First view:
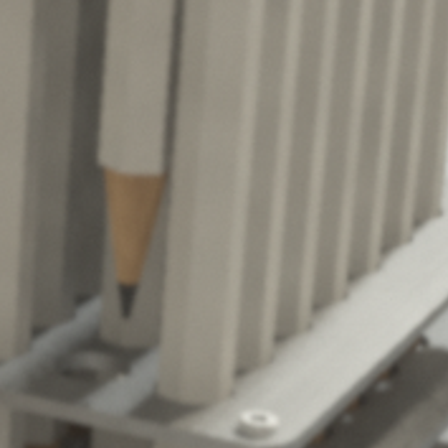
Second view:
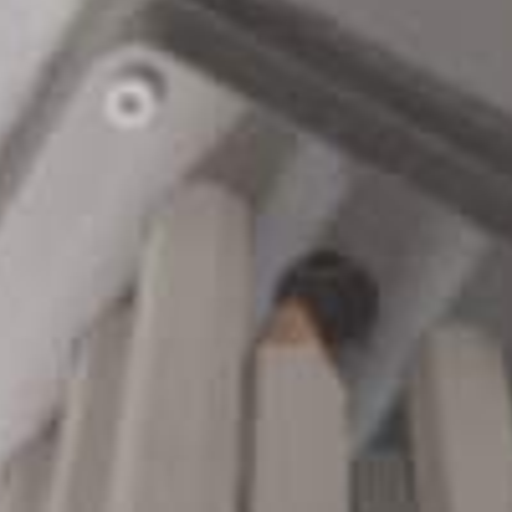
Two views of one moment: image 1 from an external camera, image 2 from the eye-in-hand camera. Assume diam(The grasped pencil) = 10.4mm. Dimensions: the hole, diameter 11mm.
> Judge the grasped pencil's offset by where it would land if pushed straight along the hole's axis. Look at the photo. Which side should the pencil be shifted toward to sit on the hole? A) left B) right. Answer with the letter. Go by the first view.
A
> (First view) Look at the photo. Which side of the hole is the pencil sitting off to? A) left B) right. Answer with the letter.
B
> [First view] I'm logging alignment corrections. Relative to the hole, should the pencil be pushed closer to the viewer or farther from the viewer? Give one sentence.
It should be pushed farther from the viewer.
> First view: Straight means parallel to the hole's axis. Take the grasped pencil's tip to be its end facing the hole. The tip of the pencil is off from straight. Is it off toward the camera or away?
toward
